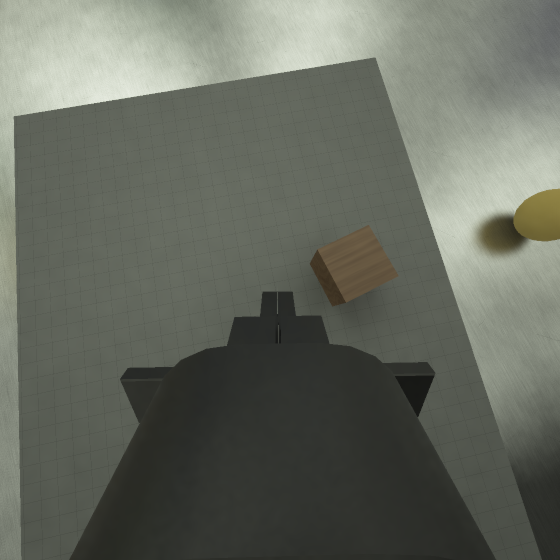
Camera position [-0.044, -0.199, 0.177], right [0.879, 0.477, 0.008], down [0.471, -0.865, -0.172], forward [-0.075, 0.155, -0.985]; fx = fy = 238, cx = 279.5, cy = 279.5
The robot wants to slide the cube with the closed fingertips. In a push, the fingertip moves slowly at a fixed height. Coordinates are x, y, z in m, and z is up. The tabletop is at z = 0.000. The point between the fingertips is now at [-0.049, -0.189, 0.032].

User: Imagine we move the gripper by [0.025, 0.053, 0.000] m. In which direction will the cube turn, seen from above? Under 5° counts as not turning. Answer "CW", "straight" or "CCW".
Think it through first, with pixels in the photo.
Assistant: The push goes from [277, 303] to [351, 248].
In the photo, it goes mostly right.
The center of mass is at [348, 269]. Projected to the push's height, it's at [355, 264].
The push's line passes above the center of mass.
Pushing right, above the center of mass, turns it clockwise.
Answer: CW

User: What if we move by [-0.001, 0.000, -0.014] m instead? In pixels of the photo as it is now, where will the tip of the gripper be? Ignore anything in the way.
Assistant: [276, 304]
